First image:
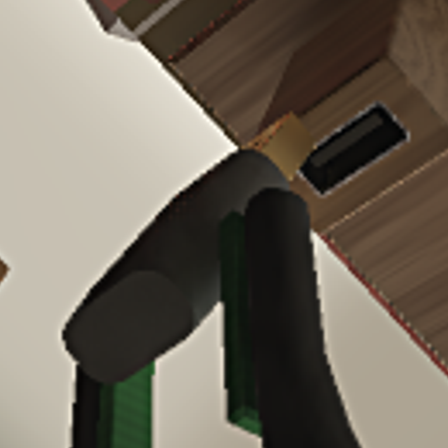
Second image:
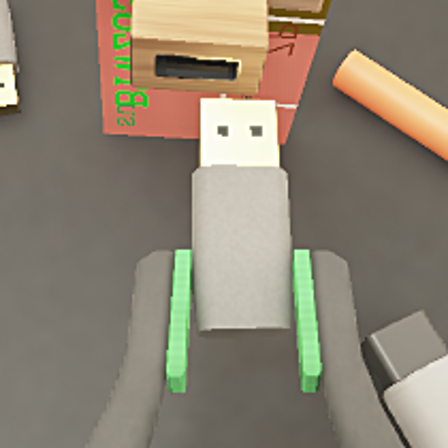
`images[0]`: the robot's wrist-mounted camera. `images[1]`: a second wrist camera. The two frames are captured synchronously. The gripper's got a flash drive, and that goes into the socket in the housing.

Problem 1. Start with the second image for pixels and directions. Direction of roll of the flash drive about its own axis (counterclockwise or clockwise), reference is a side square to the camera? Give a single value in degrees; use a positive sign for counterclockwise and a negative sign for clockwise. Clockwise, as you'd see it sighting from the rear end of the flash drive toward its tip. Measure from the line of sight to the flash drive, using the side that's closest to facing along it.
-6.4
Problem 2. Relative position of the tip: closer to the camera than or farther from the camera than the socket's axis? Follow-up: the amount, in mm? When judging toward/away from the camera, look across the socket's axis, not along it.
Farther, 6.3 mm
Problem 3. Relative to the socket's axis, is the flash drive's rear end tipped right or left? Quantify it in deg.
Right, 1.4°
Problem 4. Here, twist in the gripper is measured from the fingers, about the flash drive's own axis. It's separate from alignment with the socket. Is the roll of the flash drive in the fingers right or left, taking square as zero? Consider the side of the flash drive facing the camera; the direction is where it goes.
Right
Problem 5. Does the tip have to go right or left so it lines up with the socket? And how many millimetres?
Left, 6.2 mm
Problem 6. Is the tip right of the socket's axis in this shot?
Yes
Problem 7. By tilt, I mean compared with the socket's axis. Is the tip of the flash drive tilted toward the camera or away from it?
toward
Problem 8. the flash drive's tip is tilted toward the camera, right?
yes
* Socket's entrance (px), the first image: (349, 150)
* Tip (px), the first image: (265, 155)
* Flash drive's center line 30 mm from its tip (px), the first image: (158, 289)
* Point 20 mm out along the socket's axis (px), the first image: (318, 249)
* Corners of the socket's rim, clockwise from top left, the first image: (292, 163), (379, 102), (409, 136), (321, 195)
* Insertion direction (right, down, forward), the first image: [0.24, -0.48, 0.84]
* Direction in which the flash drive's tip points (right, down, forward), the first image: [0.35, -0.40, 0.84]
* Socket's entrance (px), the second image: (197, 68)
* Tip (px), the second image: (236, 105)
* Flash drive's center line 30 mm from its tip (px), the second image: (243, 287)
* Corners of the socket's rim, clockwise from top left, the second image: (157, 54), (239, 61), (235, 80), (156, 75)
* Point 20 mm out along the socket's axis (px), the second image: (195, 180)
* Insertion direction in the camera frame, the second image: [-0.02, -0.88, 0.48]
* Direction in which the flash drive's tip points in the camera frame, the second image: [-0.04, -0.93, 0.36]
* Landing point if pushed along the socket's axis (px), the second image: (236, 92)
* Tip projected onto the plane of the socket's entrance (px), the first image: (270, 145)
